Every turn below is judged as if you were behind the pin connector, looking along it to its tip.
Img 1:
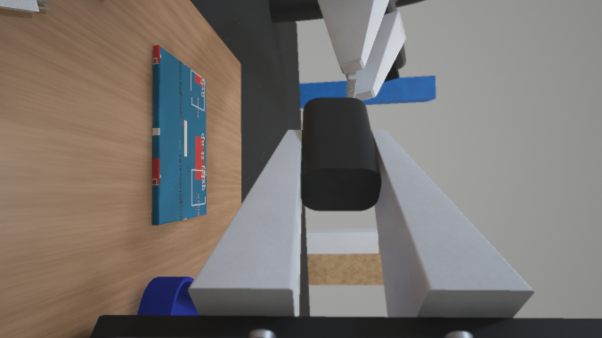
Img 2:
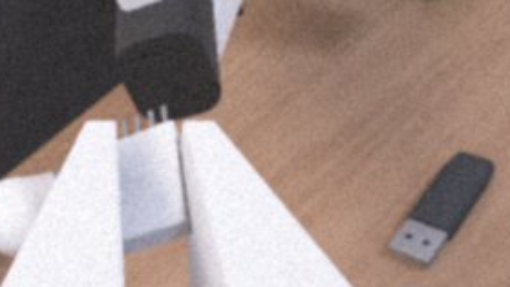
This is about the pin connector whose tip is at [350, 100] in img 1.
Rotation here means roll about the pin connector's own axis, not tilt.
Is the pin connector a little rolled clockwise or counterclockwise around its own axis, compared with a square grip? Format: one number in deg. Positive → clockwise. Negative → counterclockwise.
-25

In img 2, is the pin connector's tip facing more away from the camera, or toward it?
away
